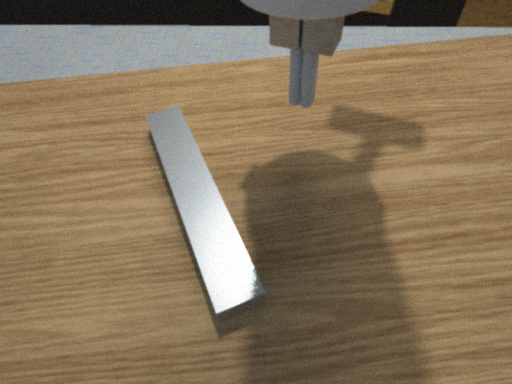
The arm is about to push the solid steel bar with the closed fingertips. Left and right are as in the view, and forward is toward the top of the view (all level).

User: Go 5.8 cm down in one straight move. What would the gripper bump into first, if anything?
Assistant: The table
